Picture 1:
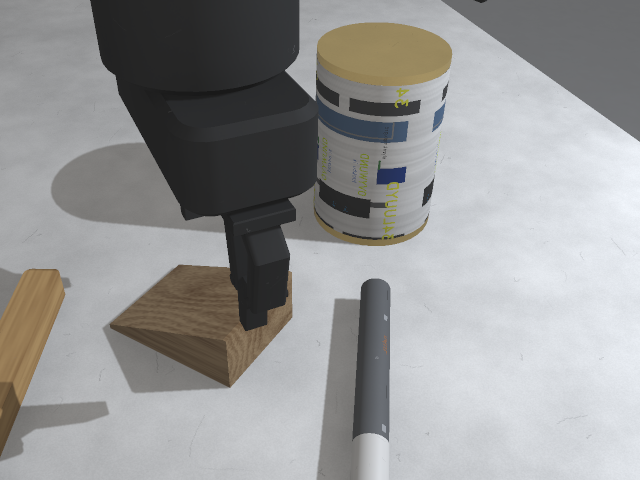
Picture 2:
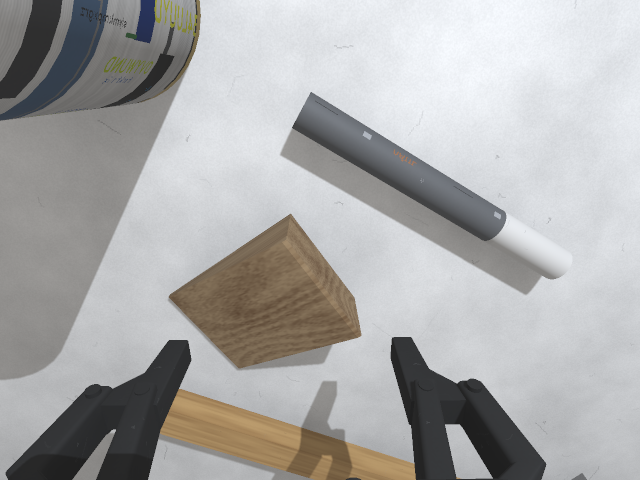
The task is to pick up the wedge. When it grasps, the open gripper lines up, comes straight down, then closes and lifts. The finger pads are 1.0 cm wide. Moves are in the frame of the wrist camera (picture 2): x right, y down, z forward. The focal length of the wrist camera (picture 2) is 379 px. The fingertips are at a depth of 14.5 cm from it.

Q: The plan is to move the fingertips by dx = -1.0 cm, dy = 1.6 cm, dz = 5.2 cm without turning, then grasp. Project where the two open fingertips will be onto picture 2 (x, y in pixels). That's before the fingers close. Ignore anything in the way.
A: (205, 352) and (353, 350)

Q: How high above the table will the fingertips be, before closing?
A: 1.0 cm

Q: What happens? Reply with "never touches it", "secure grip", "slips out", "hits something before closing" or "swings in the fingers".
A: slips out

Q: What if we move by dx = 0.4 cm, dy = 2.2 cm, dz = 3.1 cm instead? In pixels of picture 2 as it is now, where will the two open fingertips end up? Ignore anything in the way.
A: (221, 377) and (387, 375)

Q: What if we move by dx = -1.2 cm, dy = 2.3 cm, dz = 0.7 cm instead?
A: (165, 403) and (357, 400)

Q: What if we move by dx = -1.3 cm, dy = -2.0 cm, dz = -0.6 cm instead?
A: (148, 300) and (358, 297)

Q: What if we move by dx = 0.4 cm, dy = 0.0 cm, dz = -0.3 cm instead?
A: (196, 353) and (402, 350)
